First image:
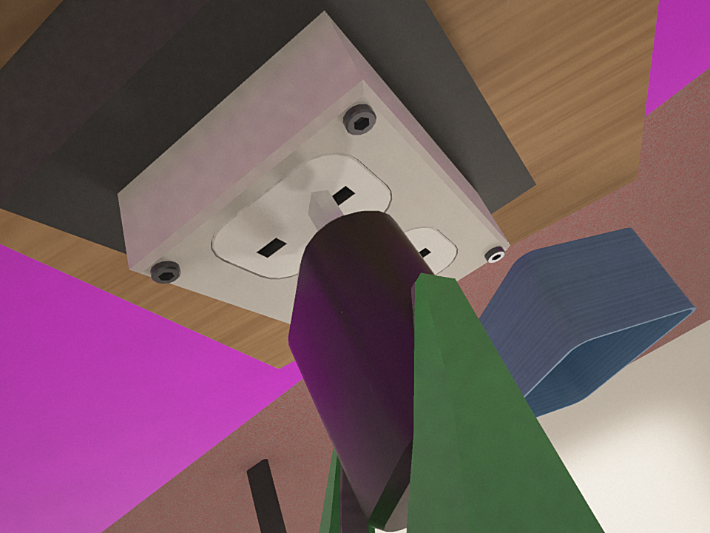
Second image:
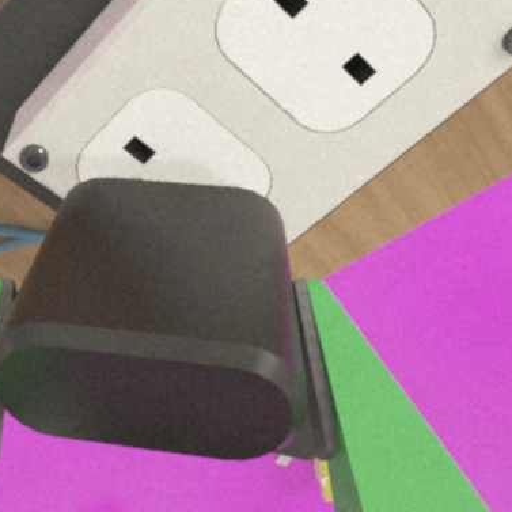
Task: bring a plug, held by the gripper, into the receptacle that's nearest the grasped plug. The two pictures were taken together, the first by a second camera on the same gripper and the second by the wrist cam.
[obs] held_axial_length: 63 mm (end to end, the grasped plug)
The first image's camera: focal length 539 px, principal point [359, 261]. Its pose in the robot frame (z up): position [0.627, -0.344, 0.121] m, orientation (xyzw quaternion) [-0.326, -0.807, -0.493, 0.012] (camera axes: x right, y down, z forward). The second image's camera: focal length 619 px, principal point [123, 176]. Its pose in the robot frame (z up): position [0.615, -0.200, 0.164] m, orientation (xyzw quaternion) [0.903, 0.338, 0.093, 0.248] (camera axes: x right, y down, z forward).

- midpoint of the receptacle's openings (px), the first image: [304, 223]
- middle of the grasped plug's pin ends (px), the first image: [310, 237]
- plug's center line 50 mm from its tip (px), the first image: [409, 412]
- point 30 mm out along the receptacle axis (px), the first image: [344, 327]
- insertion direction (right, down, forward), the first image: [-0.34, -0.79, 0.51]
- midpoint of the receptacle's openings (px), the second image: [174, 177]
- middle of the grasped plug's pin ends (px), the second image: [176, 186]
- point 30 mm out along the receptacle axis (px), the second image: [185, 258]
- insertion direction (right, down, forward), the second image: [0.00, -0.51, 0.86]
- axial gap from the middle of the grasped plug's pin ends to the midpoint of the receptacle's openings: 4.3 mm
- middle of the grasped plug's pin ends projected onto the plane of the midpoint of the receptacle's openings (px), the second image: [175, 177]
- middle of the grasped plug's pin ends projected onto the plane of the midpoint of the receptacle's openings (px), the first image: [305, 223]
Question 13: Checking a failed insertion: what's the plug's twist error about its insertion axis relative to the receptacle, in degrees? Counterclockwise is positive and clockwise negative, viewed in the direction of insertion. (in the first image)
41°
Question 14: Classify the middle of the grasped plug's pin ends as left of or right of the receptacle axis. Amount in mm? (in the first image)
right, 0.1 mm
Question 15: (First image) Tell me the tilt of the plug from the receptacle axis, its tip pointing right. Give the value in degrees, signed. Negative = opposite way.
-6
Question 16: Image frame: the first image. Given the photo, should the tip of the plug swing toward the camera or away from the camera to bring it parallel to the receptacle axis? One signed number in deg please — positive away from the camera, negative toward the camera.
-7
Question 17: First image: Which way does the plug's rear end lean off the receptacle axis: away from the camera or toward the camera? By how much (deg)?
toward, 7 deg
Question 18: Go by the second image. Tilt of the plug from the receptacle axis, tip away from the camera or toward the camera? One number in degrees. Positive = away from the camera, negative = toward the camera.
4
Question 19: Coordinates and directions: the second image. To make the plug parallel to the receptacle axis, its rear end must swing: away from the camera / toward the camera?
away
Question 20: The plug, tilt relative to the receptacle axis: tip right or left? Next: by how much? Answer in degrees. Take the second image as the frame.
right, 8 deg
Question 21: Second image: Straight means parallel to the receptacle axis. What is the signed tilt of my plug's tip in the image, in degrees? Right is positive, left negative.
8°
